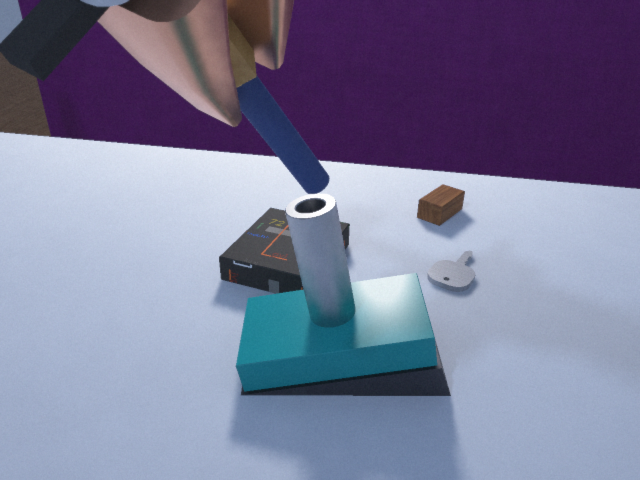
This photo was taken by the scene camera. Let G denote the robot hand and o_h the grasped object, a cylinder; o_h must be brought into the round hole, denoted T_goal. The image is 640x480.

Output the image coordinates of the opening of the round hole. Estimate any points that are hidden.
(310, 205)

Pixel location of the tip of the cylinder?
(316, 183)

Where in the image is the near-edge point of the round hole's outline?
(311, 212)

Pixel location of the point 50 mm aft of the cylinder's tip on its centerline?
(254, 100)

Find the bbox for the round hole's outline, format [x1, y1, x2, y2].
[295, 198, 325, 213]

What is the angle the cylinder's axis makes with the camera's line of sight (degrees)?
50 degrees

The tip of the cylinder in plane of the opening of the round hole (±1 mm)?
no

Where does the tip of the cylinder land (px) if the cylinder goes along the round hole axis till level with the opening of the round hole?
(322, 209)

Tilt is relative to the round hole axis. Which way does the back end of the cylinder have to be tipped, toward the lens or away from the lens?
Away from the lens

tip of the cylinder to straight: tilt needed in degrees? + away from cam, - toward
-18°

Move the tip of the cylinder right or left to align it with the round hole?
left

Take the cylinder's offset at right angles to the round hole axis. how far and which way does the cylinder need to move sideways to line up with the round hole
4.8 mm left

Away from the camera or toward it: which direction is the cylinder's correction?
Away from the camera.

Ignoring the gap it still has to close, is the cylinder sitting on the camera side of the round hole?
Yes
